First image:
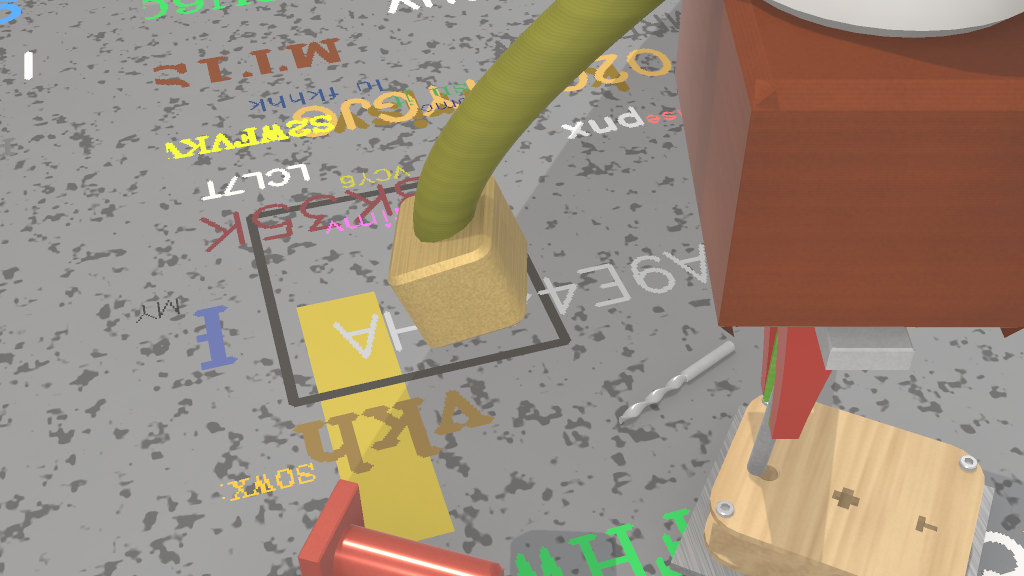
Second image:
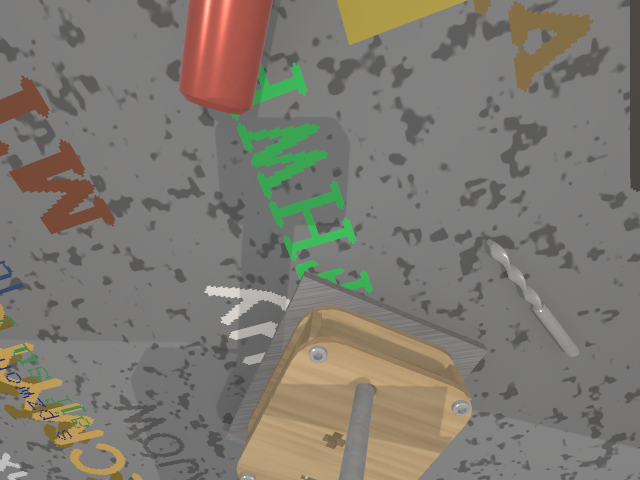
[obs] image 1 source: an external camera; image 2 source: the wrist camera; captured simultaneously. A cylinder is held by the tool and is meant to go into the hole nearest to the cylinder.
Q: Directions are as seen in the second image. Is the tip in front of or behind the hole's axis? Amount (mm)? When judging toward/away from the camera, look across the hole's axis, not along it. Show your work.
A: The second image: tip at (364, 389), hole at (366, 392)
The first image: tip at (755, 468), hole at (768, 471)
Let g be the gap along the axis, d the offset away from the second image's camera, and s the offset to the right in the second image
s ≈ -0.5 mm
In the second image it looks -0.8 mm out along the axis: 0.74 g + 0.68 d = -0.8
In the first image it looks -3.5 mm across the axis (right is positive): 0.91 d - 0.41 s = -3.5
Solving: g = 2.7 mm, d = -4.1 mm
=> in front, 4.1 mm
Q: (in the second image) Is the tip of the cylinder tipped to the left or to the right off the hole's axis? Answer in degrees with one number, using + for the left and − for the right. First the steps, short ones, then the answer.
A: Tip at (364, 389)
20 mm back along its center line: (353, 460)
If it were straight, that would be at (371, 462)
The difference has a component of 17.3 px to the left
At about 4.54 px/mm, that's 17.3 / 4.54 = 3.8 mm
Its back end leans asin(3.8 / 20) = 11° that way, so its tip points to the right
=> -11
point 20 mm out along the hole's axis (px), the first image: (778, 425)
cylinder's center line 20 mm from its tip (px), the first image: (768, 432)
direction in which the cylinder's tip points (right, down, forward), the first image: [0.00, 0.60, 0.80]
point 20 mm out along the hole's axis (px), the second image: (373, 462)
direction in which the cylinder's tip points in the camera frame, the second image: [0.22, -0.38, 0.90]
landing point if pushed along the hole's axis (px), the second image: (364, 381)
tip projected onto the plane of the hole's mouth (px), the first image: (754, 474)
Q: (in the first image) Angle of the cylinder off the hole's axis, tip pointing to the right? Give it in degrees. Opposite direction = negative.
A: -4
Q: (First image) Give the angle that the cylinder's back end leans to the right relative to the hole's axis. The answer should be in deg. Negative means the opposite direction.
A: 4
